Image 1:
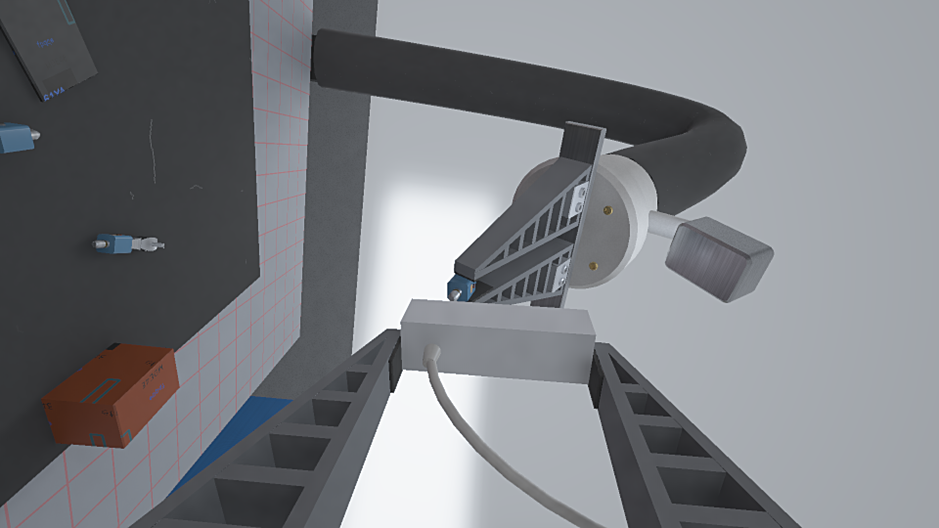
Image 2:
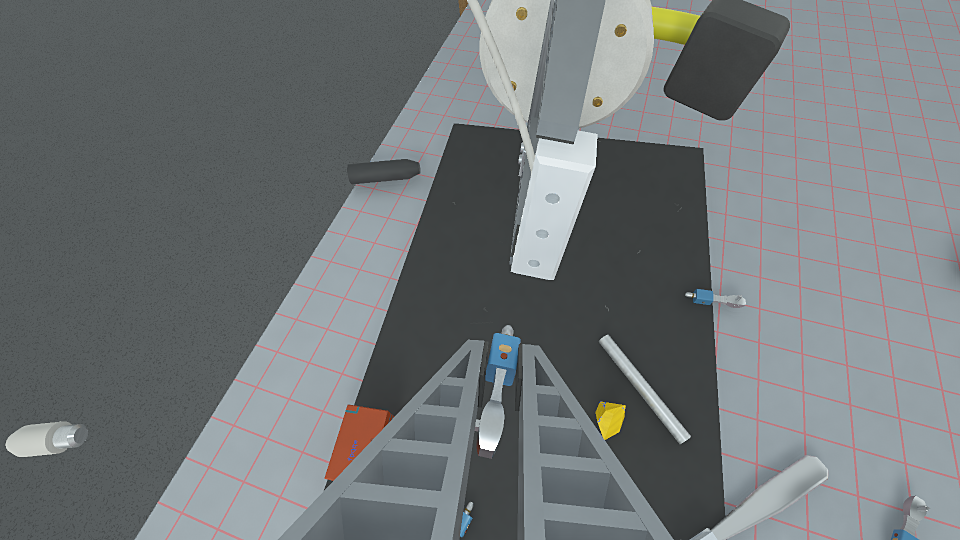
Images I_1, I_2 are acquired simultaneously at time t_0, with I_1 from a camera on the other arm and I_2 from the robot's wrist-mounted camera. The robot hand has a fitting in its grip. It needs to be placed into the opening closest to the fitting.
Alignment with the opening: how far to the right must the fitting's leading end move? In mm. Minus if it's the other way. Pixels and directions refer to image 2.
4.8
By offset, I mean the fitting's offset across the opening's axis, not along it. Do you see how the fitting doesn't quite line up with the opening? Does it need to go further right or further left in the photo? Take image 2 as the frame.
It needs to go further right.
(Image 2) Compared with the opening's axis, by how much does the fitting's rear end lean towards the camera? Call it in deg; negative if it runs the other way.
12
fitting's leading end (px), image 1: (451, 299)
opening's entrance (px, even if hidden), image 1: (441, 323)
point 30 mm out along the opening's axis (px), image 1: (453, 284)
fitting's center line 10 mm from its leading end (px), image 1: (459, 288)
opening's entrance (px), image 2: (533, 263)
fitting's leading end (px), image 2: (508, 327)
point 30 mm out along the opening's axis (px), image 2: (522, 338)
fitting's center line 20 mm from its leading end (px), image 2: (499, 380)
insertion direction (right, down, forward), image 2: [0.19, -0.79, 0.59]
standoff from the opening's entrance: 26.9 mm
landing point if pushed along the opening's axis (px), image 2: (520, 261)
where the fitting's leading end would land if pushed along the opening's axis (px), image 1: (440, 335)
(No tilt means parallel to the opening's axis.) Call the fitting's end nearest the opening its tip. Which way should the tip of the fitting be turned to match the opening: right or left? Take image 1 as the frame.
Right
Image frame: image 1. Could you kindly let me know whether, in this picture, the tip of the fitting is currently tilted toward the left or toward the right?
The tip is tilted toward the left.
